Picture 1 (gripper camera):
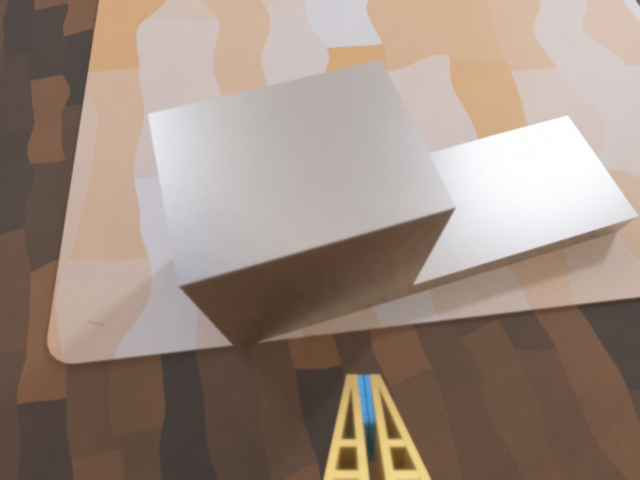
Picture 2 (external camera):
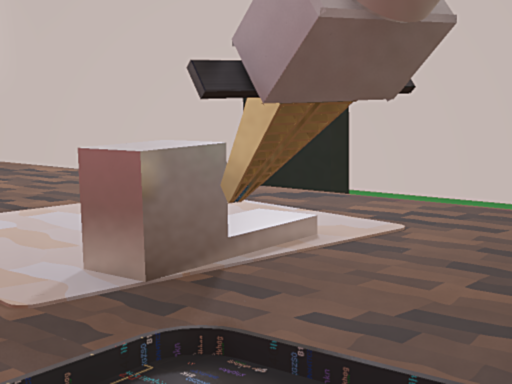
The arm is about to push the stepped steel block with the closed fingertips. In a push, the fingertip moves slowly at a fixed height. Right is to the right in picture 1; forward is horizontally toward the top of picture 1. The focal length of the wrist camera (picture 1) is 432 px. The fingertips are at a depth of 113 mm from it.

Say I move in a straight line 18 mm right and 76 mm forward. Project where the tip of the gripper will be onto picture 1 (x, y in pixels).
[406, 153]

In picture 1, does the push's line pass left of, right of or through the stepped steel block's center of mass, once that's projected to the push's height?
Right of it

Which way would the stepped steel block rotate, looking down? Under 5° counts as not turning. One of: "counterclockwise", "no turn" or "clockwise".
counterclockwise
